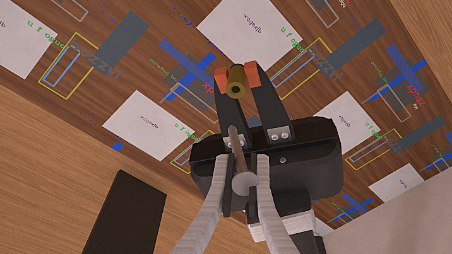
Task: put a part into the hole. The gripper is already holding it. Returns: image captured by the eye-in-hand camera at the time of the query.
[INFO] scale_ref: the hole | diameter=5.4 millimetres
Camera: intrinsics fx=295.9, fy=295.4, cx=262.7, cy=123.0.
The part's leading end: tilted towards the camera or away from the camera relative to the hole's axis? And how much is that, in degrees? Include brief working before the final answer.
Leading end at [231, 125]
50 mm back along its center line: [241, 166]
If it were straight, that would be at [221, 194]
The difference has a component of 24.3 px towards the camera
At about 1.55 px/mm, that's 24.3 / 1.55 = 15.7 mm
Its rear end leans asin(15.7 / 50) = 18° that way, so its leading end points away from the camera
=> 18 degrees away
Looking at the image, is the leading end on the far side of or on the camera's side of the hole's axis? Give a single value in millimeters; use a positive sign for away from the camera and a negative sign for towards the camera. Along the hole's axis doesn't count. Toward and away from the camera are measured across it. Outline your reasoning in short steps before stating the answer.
Leading end at [231, 125], hole at [235, 90]
Gap along the axis ≈ 26.5 mm
Pushed straight in, it lands at [234, 100]
Its miss has a component of 9.9 px away from the camera
Scale that way ≈ 1.31 px/mm
Offset = 9.9 / 1.31 = 7.6 mm
=> 7.6
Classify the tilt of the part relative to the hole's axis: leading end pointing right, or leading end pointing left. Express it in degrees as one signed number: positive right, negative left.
-8
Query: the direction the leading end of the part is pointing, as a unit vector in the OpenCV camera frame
[-0.19, -0.35, 0.92]
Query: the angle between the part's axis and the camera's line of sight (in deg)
21
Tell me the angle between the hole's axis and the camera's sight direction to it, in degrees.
32
